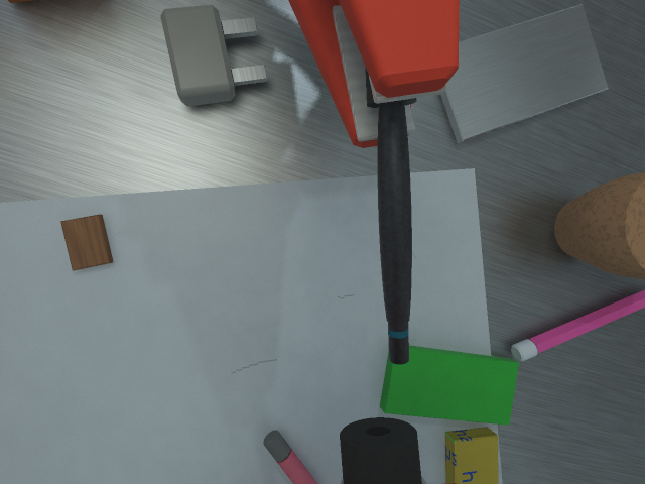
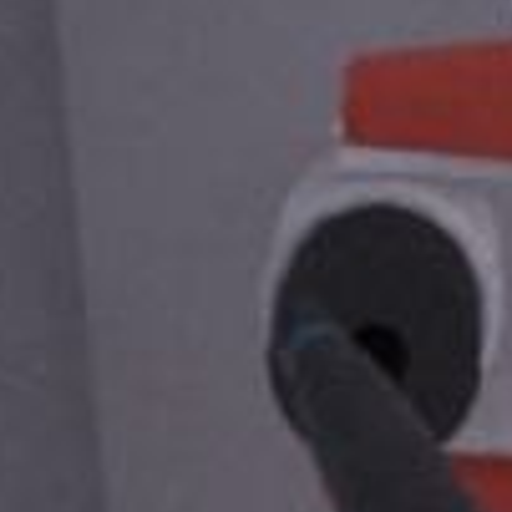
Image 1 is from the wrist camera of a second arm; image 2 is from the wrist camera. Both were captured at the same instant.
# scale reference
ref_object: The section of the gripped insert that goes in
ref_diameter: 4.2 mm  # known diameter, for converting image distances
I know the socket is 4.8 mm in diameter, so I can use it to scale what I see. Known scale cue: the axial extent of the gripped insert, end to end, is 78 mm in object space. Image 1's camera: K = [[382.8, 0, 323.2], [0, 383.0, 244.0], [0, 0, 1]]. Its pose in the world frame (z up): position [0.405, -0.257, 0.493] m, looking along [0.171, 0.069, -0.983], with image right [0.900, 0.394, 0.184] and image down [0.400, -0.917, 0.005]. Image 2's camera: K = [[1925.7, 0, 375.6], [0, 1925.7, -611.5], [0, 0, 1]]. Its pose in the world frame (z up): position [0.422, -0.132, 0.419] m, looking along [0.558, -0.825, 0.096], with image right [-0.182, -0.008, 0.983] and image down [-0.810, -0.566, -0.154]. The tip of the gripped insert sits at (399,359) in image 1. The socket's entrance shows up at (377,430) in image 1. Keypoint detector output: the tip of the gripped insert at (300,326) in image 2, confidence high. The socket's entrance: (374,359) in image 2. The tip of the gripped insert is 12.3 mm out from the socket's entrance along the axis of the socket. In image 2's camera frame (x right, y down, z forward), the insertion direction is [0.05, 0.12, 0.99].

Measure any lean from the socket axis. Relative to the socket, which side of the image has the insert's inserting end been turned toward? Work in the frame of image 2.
Left
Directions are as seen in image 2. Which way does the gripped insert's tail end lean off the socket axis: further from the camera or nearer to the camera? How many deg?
3° nearer
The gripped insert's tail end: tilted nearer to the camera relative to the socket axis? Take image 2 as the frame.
Yes
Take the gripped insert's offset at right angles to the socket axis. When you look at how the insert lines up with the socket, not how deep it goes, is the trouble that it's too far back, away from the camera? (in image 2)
No
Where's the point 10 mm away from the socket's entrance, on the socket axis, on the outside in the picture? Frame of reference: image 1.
(373,378)
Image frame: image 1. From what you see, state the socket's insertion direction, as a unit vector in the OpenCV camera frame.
[0.08, 0.99, -0.10]
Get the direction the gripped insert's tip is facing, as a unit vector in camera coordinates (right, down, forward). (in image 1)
[0.06, 0.98, 0.18]
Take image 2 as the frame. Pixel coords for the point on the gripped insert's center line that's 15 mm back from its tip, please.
(353,418)
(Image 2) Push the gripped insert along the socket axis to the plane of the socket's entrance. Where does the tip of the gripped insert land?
(315,263)
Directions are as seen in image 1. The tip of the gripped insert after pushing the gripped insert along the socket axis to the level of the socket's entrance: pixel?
(404,420)
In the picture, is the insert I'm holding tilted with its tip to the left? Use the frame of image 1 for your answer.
Yes
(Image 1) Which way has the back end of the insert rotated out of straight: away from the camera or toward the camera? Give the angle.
Toward the camera, 16°
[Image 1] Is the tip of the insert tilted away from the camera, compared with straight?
Yes
